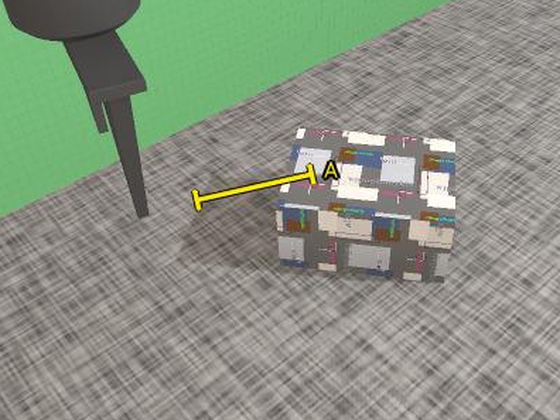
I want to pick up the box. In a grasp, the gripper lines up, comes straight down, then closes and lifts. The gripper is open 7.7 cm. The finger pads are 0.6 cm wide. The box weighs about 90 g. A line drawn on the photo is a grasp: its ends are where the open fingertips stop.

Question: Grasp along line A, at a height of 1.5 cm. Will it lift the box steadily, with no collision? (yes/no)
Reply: no
